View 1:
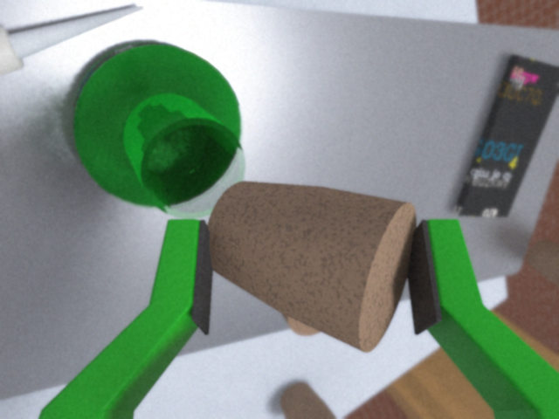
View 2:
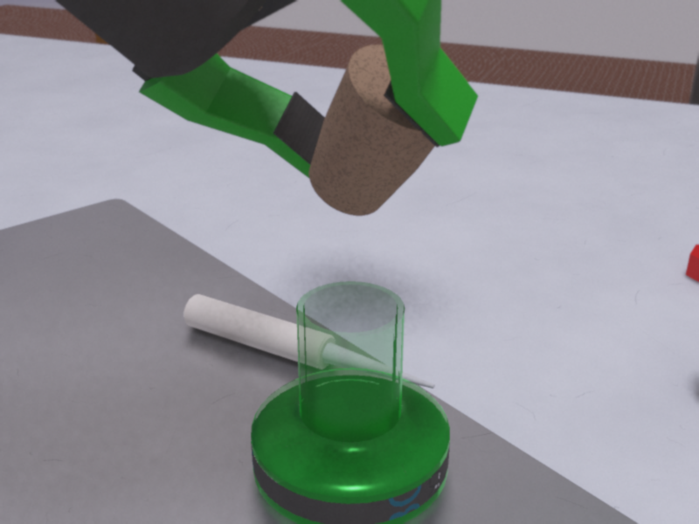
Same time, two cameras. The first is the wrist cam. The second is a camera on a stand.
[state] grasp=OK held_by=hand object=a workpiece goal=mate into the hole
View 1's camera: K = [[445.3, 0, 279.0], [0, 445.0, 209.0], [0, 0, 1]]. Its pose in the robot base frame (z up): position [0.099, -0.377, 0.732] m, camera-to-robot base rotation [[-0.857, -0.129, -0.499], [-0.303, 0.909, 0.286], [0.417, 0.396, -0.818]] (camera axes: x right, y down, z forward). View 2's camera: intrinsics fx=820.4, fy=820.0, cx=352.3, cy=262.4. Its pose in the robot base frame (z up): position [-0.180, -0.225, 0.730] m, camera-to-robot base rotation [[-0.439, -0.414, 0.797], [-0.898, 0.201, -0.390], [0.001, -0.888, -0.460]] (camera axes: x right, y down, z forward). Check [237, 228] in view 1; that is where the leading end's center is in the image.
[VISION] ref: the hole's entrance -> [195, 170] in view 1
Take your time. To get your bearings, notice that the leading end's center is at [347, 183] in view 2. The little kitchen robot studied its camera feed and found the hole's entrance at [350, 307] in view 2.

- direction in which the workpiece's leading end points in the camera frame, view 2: [-0.39, 0.57, 0.72]
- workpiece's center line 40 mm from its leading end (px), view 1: [374, 272]
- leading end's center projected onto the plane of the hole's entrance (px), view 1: [193, 172]
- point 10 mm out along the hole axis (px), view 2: [350, 282]
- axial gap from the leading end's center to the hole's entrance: 47 mm
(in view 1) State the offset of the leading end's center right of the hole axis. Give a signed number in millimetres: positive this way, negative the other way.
-1
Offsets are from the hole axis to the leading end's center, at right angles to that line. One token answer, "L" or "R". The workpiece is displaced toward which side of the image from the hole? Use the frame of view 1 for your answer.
L
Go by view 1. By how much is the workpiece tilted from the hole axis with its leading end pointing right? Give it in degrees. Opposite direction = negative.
-33
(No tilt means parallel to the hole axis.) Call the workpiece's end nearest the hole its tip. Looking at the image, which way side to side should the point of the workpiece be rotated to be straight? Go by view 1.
Right
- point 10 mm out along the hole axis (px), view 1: [203, 179]
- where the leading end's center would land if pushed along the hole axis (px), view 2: [347, 306]
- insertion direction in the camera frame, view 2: [0.00, 0.89, 0.46]
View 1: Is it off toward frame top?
No
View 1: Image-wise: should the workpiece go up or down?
Up
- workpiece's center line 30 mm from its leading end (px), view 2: [384, 120]
